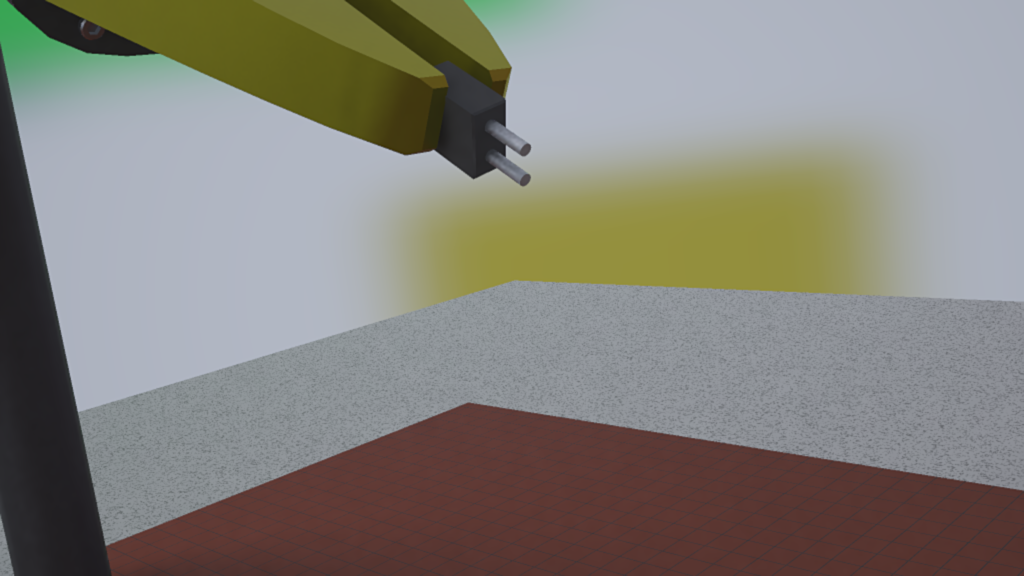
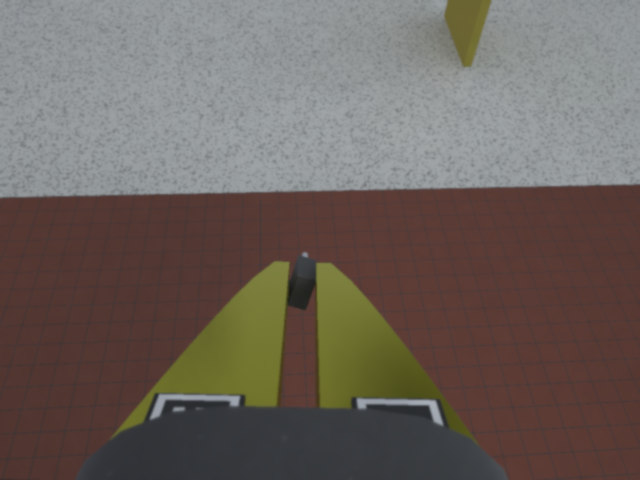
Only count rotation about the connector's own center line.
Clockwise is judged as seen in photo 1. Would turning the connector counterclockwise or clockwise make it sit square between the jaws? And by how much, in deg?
Clockwise, 16°
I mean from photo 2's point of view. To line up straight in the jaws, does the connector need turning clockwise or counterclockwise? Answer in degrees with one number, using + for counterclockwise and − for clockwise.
+16
